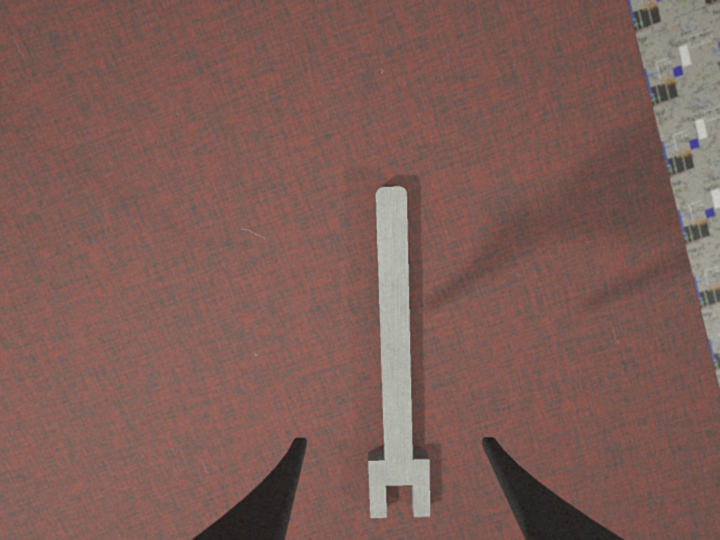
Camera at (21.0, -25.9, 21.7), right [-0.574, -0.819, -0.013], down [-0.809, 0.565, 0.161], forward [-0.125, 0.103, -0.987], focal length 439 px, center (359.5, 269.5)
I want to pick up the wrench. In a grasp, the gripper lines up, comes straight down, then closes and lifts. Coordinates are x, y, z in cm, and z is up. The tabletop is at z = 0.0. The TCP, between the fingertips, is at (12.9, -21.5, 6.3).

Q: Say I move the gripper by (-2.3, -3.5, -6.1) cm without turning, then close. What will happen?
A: A finger hits the wrench on the way in.
